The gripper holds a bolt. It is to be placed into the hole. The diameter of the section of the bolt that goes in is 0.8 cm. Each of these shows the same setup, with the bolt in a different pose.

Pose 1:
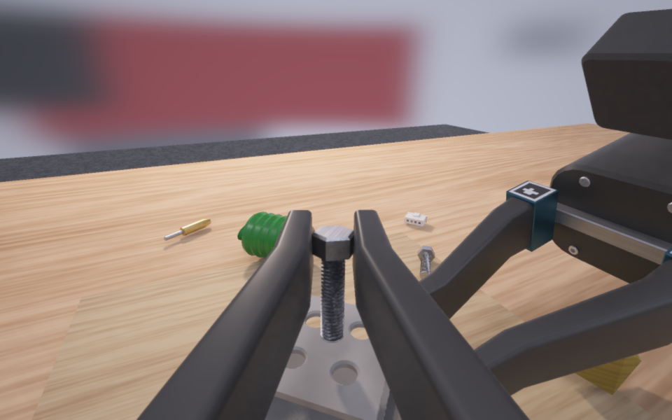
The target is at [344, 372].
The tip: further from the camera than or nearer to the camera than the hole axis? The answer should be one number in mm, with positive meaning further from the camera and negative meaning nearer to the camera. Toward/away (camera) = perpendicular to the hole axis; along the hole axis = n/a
7.7
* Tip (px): [332, 335]
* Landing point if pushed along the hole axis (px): [332, 353]

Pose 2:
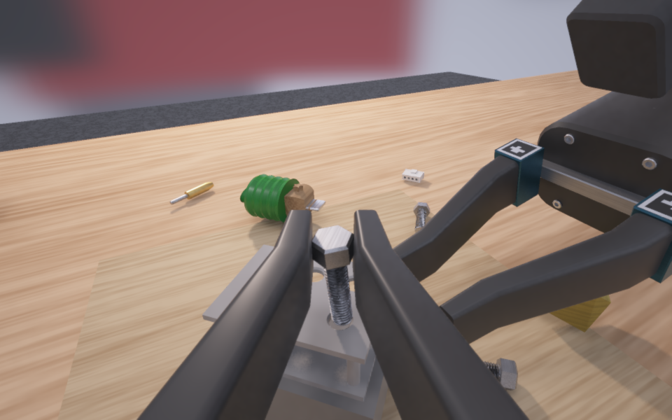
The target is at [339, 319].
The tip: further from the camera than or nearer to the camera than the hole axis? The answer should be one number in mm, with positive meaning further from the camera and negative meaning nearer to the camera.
-1.2
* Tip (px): [342, 317]
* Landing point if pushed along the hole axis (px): [342, 321]

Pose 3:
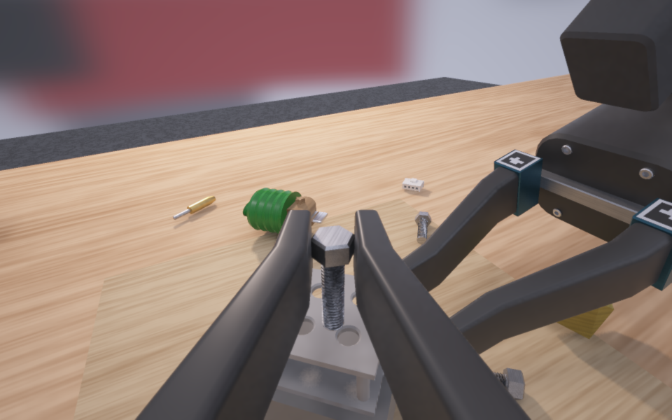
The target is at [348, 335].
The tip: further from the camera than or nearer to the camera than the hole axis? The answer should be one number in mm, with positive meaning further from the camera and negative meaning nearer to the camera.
-2.1
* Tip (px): [333, 322]
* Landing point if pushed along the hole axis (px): [334, 340]

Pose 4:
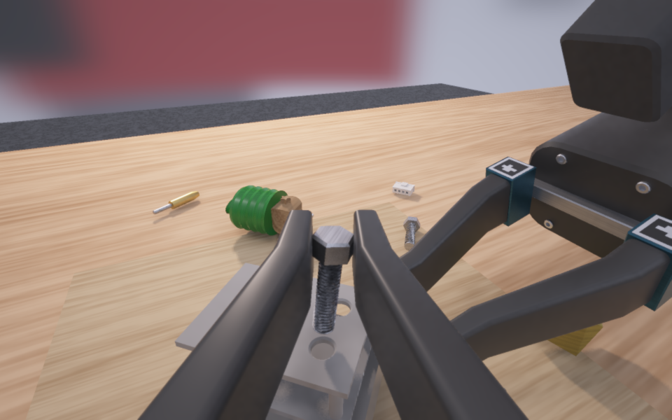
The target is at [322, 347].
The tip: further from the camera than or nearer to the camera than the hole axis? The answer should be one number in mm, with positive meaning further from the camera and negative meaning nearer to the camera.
4.2
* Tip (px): [323, 326]
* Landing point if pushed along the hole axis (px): [323, 338]
